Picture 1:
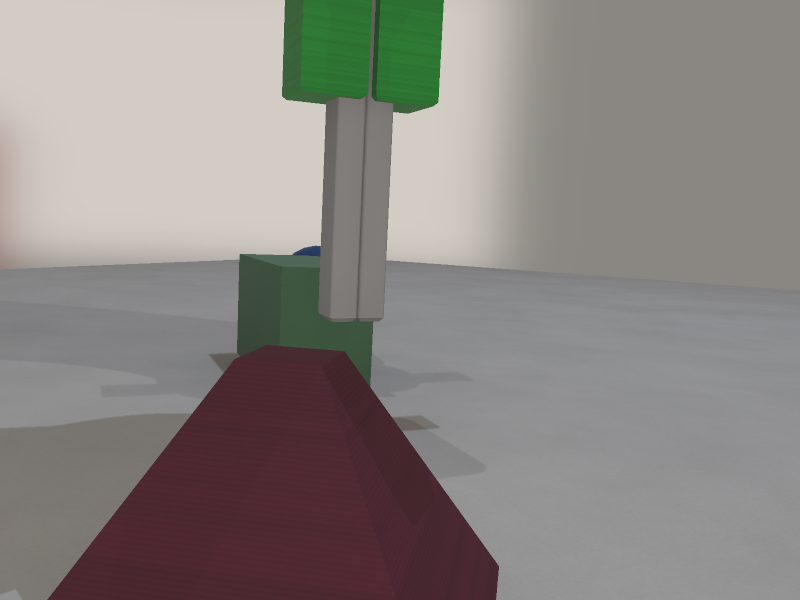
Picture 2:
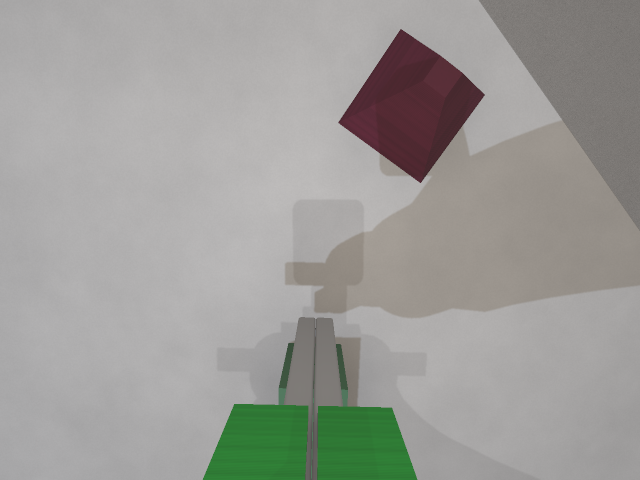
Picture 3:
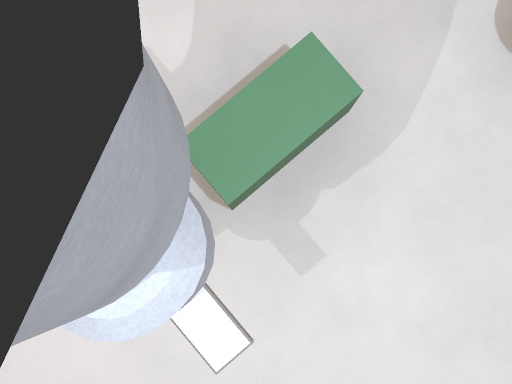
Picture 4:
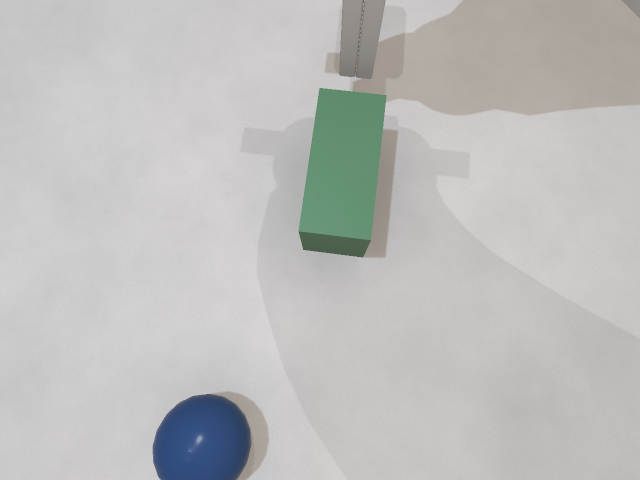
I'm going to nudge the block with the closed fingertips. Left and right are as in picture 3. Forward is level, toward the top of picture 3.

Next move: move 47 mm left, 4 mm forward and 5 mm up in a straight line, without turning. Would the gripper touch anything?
No.
